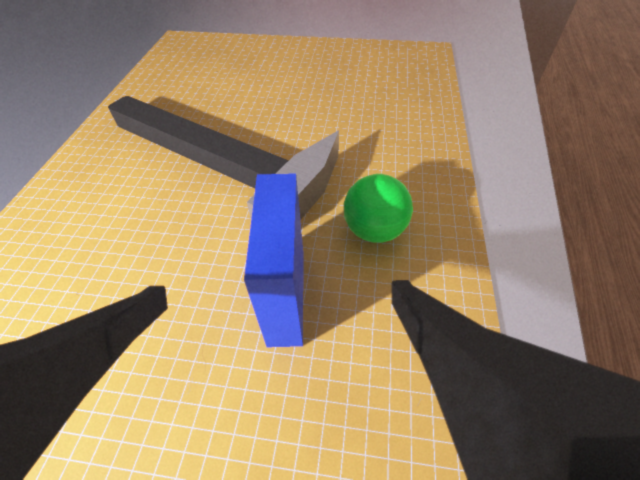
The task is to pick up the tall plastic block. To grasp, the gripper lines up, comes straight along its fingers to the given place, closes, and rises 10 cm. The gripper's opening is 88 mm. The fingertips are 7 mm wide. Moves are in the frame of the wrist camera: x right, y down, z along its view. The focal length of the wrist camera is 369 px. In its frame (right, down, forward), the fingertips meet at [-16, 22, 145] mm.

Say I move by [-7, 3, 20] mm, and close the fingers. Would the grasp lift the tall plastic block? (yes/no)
no

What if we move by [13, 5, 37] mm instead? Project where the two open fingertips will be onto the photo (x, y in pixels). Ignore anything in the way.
[224, 296] and [402, 292]

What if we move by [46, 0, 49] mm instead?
[293, 282] and [461, 279]

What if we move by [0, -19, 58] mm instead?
[210, 246] and [370, 242]

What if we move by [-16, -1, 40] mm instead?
[168, 282] and [343, 278]
